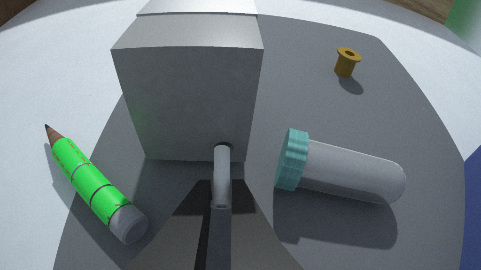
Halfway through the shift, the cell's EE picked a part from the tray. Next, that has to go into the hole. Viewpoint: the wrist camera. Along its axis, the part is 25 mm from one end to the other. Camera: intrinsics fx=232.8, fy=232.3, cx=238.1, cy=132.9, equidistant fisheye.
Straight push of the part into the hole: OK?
Not yet. Tilt the part's rear end 10.2° closer to the camera, pivoting on its tip. Shift the part 0.8 mm right and 3.5 mm farther from the camera. Then guide it straight in.

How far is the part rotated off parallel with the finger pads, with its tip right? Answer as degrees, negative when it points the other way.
0.0
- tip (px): (222, 148)
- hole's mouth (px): (223, 147)
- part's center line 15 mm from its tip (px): (221, 182)
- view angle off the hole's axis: 52.8°
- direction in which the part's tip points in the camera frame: [-0.02, -0.86, 0.51]
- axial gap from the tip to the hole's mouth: 3.1 mm
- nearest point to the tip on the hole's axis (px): (223, 153)
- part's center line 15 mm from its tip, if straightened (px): (221, 179)
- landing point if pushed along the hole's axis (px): (222, 143)
